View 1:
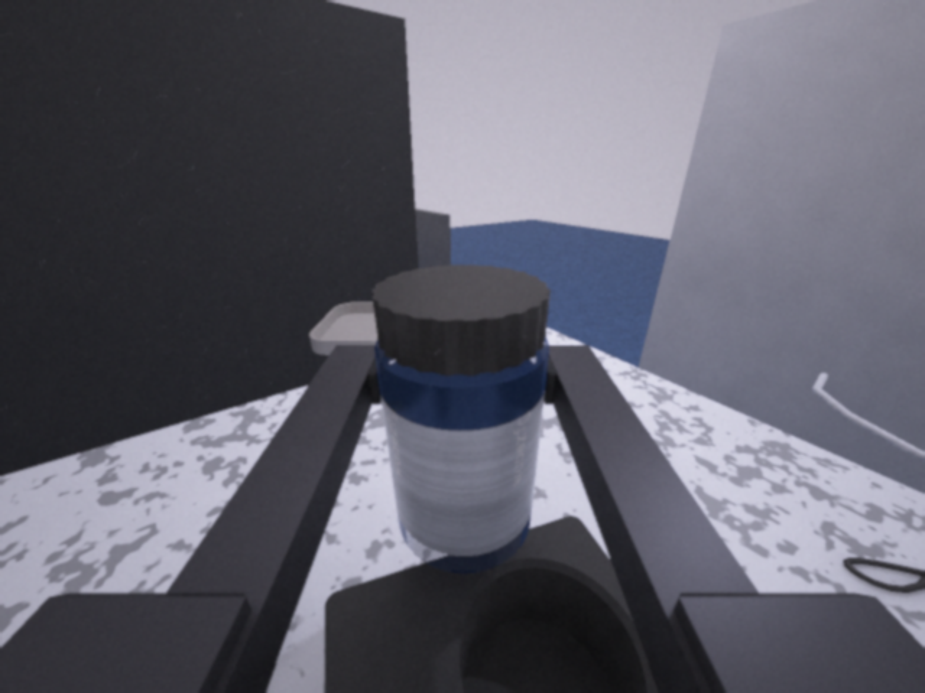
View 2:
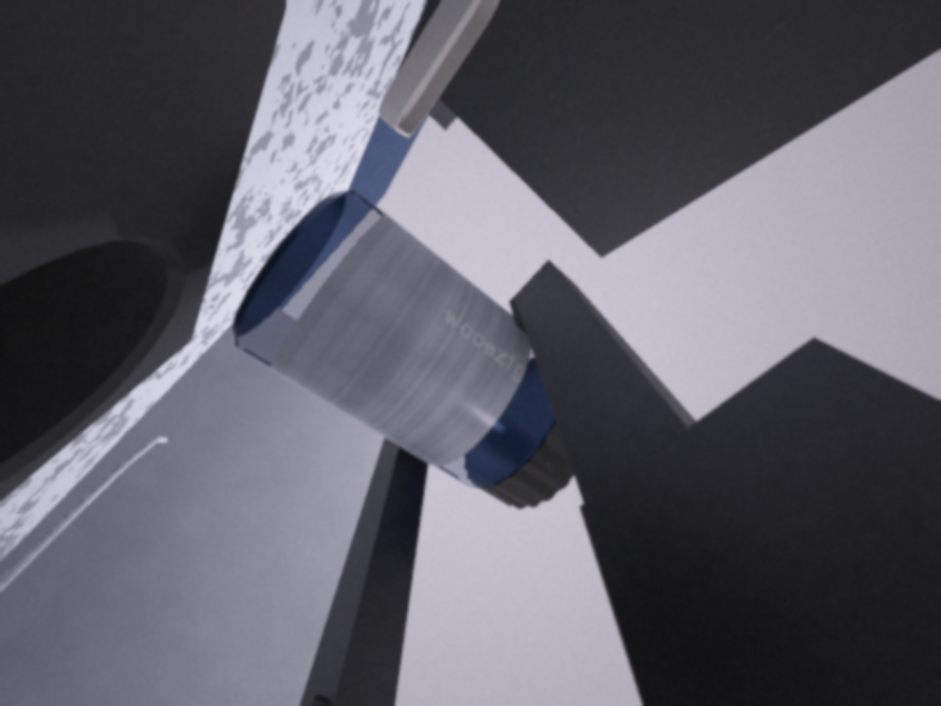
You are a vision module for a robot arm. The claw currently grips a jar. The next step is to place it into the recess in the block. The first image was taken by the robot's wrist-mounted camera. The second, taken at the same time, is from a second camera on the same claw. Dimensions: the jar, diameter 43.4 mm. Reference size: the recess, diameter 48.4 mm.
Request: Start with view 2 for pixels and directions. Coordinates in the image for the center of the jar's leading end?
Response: (293, 264)
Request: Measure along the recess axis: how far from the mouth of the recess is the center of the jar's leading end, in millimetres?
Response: 13.3 mm
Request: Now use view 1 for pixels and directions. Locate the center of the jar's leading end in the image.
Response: (464, 511)
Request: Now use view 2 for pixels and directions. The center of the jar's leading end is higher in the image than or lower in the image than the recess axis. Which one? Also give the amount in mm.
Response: higher, 38.4 mm
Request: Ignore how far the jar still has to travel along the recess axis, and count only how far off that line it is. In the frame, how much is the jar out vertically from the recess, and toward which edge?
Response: 38.4 mm, toward the top edge
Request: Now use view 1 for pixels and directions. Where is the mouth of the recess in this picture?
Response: (550, 652)
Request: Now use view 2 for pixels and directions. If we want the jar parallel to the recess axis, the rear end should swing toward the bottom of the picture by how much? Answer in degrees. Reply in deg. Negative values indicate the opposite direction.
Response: 0
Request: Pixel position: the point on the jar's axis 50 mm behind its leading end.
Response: (466, 385)
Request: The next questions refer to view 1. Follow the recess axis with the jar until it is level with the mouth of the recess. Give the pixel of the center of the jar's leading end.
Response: (464, 537)
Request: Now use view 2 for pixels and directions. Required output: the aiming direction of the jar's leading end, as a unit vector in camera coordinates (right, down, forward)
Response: [-0.77, -0.57, -0.29]
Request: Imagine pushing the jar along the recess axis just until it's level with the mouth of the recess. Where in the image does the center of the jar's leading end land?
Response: (237, 224)
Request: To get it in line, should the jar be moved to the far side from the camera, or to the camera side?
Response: To the camera side, 12.3 mm.
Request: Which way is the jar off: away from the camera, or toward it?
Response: away
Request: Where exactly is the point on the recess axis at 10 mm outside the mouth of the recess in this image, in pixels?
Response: (122, 409)
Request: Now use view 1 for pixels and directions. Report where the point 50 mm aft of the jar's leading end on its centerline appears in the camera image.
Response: (462, 384)
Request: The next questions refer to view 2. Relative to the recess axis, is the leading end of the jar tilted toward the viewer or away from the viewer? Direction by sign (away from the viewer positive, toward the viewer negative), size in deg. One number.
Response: 1
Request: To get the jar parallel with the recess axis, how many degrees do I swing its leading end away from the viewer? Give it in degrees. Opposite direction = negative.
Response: -1
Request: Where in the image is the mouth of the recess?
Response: (55, 375)
